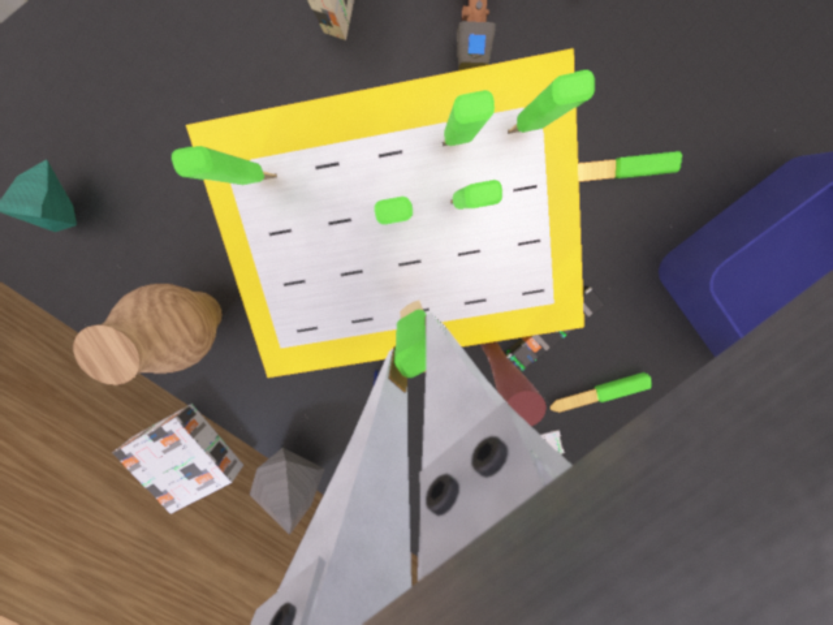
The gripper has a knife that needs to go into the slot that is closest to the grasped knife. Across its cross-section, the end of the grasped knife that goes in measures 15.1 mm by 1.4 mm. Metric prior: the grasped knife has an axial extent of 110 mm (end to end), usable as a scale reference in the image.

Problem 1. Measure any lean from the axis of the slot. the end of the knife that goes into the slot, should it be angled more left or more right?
right
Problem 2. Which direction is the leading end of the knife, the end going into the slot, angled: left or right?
left
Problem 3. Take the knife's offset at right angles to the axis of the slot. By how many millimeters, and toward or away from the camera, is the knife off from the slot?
9.0 mm toward the camera.
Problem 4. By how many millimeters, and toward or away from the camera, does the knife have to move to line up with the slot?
9.0 mm away from the camera.
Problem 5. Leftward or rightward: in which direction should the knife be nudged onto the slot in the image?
Rightward
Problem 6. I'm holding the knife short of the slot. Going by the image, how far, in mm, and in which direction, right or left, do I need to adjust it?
6.2 mm, right
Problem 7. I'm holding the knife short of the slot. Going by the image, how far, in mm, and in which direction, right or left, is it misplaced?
6.2 mm, left
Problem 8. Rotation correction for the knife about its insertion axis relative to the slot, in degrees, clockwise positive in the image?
+20
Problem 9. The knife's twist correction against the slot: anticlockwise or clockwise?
The twist correction is clockwise.
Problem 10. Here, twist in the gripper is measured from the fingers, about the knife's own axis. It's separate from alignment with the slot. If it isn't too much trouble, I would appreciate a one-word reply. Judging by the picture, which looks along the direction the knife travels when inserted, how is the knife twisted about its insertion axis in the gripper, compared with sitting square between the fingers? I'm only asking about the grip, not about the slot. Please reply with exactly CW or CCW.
CW
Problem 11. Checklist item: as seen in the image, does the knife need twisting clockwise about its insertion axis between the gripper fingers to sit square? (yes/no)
No
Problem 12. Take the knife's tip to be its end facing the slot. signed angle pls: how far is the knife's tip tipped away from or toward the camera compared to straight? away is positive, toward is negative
+4°
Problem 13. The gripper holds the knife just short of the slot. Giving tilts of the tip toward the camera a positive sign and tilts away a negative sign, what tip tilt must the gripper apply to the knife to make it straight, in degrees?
+4°
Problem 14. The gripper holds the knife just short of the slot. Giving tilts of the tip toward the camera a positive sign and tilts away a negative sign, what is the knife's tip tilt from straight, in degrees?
-4°
